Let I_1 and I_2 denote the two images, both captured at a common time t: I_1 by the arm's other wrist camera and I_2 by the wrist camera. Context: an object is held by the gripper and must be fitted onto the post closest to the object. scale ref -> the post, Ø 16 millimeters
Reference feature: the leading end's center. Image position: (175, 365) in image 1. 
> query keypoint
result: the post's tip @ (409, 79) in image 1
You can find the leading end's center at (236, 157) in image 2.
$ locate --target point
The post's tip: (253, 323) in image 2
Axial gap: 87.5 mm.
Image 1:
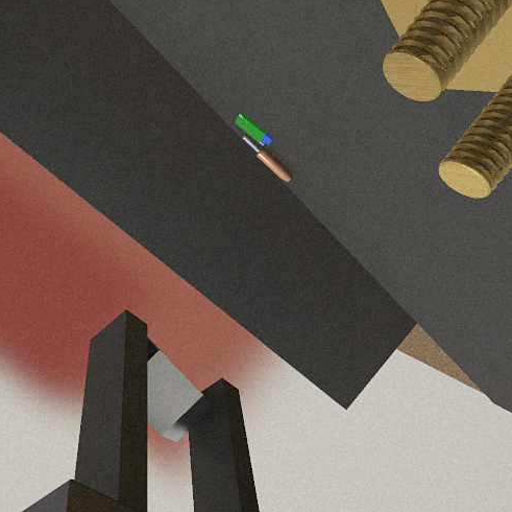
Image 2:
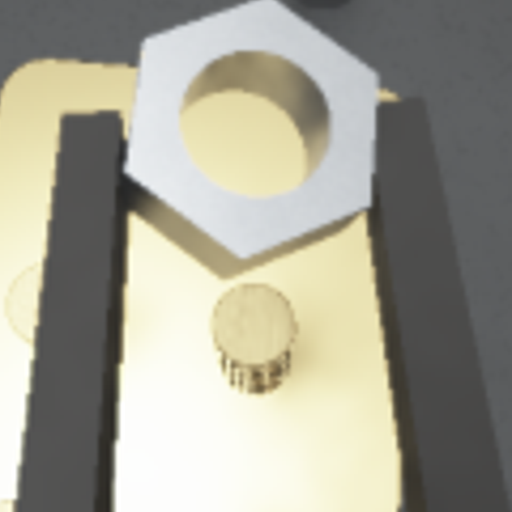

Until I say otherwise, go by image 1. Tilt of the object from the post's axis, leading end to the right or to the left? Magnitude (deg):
8 degrees right
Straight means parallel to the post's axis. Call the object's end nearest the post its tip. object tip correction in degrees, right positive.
-8
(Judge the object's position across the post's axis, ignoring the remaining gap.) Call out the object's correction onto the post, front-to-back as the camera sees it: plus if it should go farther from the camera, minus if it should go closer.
-5.6 mm
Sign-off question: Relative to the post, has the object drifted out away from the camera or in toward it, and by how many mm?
Out away from the camera, 5.6 mm
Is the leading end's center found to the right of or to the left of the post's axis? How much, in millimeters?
2.1 mm left
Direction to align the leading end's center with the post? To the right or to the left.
right
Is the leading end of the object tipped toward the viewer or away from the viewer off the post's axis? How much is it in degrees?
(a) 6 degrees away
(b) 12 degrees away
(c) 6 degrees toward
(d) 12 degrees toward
a
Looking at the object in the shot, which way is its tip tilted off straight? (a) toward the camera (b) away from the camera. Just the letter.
b
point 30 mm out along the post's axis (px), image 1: (328, 182)
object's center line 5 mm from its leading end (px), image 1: (161, 378)
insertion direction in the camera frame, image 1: [0.61, -0.79, -0.07]
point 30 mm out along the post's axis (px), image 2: (252, 294)
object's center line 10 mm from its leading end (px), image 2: (250, 131)
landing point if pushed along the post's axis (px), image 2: (245, 292)
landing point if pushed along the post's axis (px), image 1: (394, 84)
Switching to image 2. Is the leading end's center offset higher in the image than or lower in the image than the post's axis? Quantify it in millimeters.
5.8 mm higher
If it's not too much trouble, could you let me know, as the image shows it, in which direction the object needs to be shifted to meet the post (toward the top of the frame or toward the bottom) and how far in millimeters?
Toward the bottom of the frame, 5.8 mm
